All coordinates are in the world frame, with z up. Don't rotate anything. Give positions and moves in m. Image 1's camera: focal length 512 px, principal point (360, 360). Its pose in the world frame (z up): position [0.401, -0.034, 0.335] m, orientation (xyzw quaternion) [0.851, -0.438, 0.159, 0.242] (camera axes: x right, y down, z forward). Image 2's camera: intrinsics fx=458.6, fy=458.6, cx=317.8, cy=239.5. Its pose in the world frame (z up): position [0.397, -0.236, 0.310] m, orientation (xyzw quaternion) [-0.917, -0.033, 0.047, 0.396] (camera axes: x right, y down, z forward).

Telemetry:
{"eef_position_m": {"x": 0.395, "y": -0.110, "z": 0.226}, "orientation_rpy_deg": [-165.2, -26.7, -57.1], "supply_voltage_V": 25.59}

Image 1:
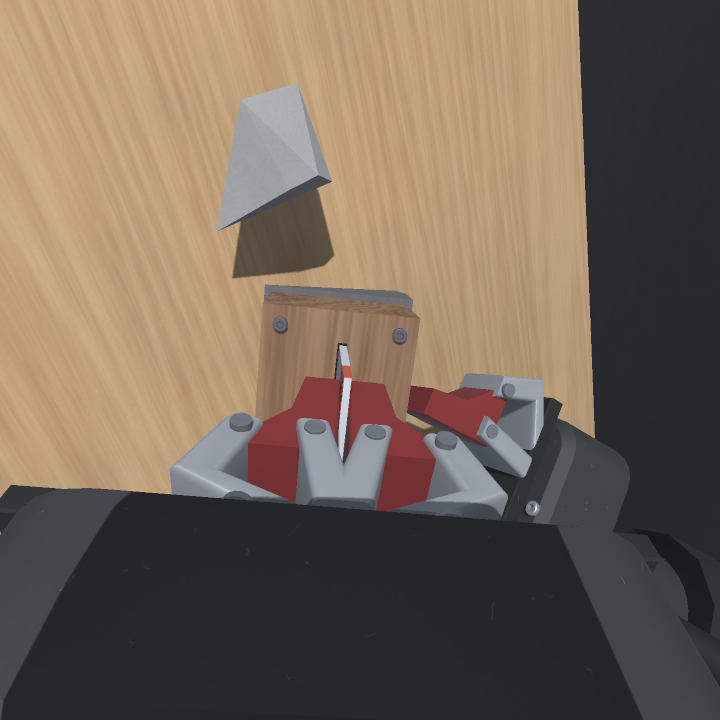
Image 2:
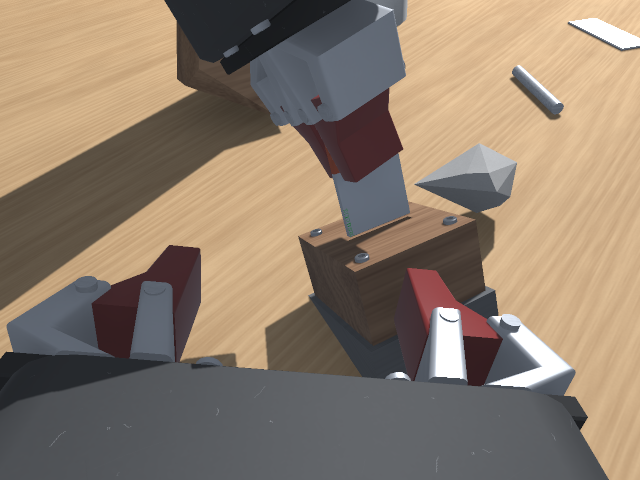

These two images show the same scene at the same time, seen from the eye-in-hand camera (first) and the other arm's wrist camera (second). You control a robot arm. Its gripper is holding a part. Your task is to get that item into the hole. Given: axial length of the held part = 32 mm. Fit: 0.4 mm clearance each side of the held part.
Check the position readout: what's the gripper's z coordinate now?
0.226
